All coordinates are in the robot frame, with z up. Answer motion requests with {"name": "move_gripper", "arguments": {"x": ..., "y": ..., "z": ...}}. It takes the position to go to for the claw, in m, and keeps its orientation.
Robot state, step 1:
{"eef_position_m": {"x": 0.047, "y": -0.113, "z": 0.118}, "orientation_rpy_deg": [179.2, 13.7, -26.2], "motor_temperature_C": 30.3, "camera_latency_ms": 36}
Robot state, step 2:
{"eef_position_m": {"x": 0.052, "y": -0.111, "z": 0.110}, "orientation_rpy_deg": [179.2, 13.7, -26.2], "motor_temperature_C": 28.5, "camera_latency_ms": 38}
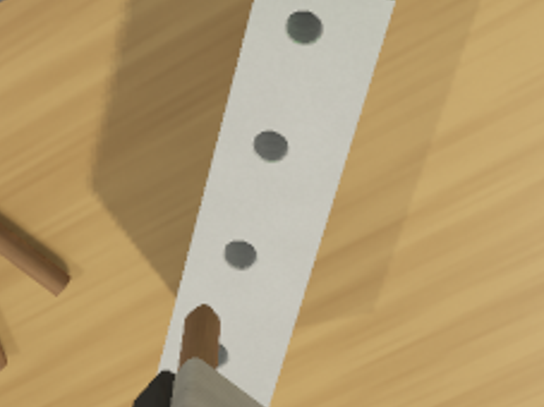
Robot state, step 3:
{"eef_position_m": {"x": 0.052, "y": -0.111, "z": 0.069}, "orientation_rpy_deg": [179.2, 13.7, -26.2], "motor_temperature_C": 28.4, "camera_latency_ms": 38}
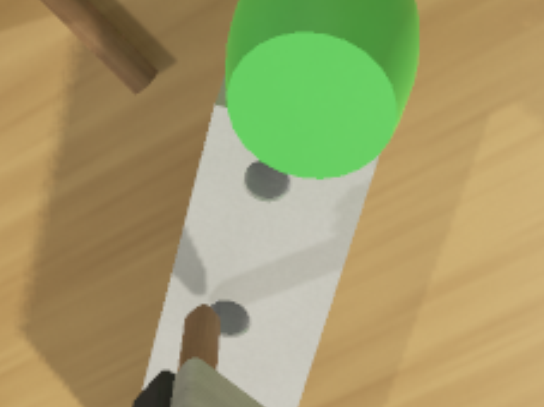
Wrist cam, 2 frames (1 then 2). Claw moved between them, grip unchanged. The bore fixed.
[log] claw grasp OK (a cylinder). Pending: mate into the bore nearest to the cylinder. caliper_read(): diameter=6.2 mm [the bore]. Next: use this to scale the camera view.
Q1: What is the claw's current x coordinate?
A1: 0.052

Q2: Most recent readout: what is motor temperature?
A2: 28.4 C

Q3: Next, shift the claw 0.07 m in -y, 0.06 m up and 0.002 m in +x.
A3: {"name": "move_gripper", "arguments": {"x": 0.054, "y": -0.181, "z": 0.129}}
